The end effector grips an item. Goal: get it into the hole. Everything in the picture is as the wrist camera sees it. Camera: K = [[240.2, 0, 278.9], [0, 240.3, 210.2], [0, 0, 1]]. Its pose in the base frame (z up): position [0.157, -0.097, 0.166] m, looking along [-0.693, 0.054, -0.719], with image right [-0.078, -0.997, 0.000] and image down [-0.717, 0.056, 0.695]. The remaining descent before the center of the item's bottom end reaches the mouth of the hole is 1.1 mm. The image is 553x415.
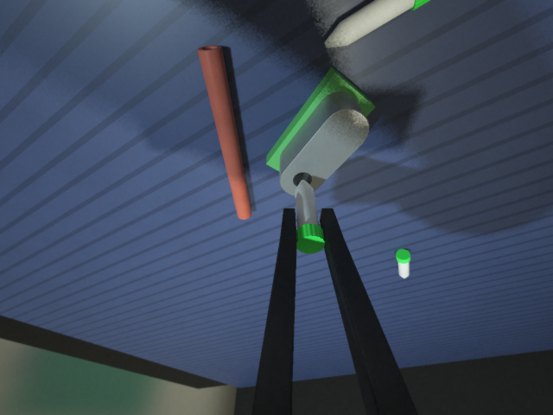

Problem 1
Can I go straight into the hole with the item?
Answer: Yes. It's lined up and straight, so slide it straight in.
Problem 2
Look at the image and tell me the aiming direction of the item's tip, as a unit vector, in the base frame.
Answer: [0.00, 0.00, -1.00]
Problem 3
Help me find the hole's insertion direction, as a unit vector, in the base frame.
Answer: [0.00, 0.00, -1.00]
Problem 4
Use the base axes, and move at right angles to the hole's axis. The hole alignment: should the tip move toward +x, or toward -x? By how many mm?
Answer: 0.0 mm
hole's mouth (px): (302, 180)
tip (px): (303, 181)
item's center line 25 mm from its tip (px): (306, 207)
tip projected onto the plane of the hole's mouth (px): (302, 180)
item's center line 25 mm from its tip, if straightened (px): (306, 207)
